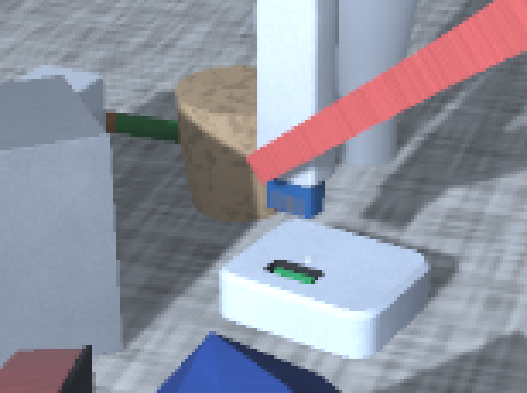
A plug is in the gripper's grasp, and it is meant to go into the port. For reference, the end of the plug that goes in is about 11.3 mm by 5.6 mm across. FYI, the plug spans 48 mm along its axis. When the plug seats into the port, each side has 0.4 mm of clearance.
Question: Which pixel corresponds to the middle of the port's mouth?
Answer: (294, 271)

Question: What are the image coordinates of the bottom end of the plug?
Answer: (295, 208)

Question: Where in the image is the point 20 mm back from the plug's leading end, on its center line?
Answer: (296, 114)

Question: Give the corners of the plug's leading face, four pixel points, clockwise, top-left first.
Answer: (264, 206), (279, 197), (326, 210), (310, 220)

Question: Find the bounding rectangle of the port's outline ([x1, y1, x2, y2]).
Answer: [261, 257, 327, 285]

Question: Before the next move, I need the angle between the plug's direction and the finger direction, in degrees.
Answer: 53

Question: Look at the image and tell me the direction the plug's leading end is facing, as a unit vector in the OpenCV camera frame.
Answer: [-0.02, 0.87, 0.49]

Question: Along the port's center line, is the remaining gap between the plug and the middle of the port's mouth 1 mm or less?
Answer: No

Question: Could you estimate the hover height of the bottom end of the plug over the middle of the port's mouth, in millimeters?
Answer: 14.2

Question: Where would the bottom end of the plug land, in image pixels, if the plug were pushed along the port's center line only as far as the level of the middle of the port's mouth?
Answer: (294, 270)

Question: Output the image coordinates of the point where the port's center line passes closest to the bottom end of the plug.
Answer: (294, 209)
